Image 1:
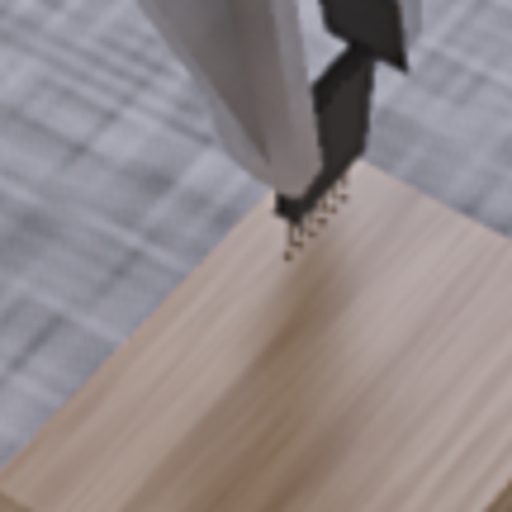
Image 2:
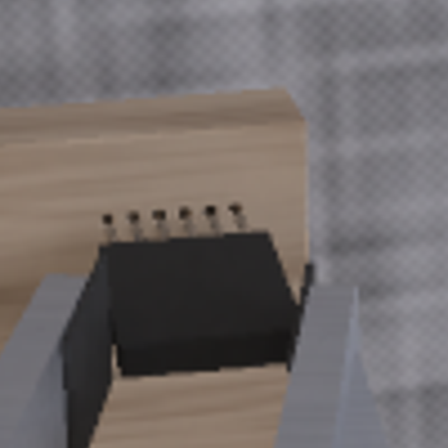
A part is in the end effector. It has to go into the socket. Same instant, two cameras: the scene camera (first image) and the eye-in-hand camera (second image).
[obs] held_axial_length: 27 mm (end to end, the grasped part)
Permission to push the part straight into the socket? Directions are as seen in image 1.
Not yet. Tilt the part's tail end 3° farther from the camera, pivoting on its tip. Then slide it straight in.
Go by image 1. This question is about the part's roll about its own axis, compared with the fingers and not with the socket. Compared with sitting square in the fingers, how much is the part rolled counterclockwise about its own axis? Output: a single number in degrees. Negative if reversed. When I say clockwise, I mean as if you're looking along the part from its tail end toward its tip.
0
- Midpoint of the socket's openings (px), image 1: (316, 226)
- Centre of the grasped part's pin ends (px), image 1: (316, 215)
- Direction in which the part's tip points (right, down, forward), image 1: [0.00, 0.68, 0.73]
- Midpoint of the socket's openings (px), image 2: (171, 214)
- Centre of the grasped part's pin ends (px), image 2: (175, 223)
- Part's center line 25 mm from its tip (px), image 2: (210, 344)
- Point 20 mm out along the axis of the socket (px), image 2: (205, 300)
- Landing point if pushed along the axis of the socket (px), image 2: (171, 214)
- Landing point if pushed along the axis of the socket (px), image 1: (315, 226)
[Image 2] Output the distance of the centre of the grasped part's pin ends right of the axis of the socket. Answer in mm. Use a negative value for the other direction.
0.0
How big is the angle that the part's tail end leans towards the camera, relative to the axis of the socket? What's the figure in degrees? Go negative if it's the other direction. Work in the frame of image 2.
-1
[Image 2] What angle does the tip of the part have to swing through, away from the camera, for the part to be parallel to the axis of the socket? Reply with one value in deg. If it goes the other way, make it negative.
+1
